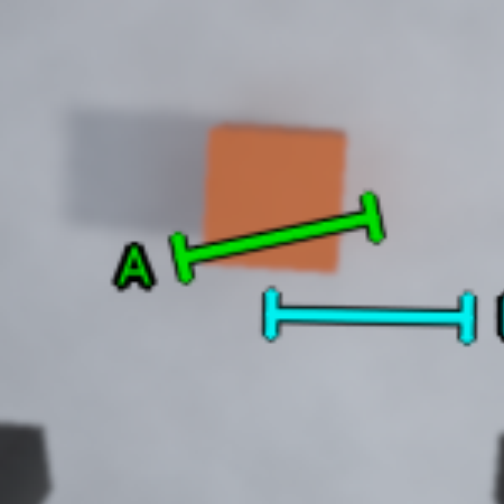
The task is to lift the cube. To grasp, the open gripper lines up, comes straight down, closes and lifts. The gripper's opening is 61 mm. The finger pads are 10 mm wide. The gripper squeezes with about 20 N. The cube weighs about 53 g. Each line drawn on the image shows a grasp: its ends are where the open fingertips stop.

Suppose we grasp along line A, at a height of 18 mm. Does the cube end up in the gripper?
Yes.
